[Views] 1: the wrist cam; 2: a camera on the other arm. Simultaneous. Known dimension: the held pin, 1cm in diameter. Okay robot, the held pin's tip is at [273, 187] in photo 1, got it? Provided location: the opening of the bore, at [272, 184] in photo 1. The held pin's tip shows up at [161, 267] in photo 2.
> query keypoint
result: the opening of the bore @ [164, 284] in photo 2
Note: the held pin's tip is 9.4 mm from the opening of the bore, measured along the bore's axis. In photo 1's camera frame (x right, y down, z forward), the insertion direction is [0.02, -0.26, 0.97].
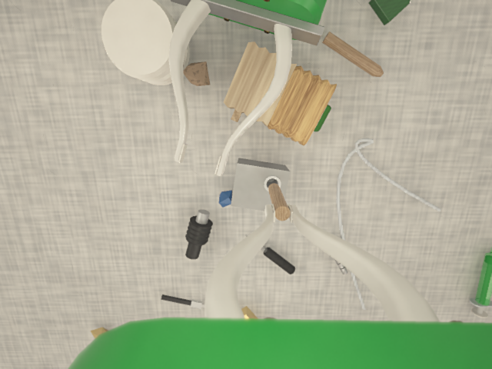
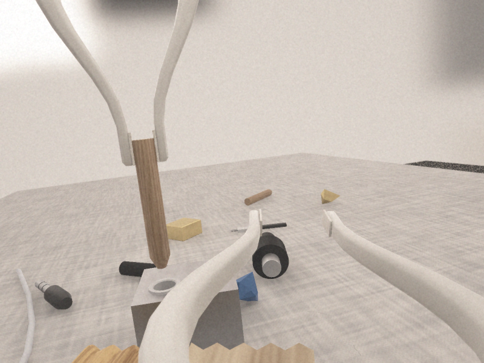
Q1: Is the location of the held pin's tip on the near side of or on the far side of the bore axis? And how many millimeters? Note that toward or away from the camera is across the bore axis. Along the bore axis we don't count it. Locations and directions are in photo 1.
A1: 0.0 mm
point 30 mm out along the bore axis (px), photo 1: [275, 193]
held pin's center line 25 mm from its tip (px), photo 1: [276, 195]
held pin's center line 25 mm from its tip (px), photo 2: [154, 218]
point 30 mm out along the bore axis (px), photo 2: [155, 226]
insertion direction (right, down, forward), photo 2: [0.10, 0.98, 0.17]
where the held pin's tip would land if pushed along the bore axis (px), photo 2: [164, 284]
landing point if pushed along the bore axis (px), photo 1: [272, 184]
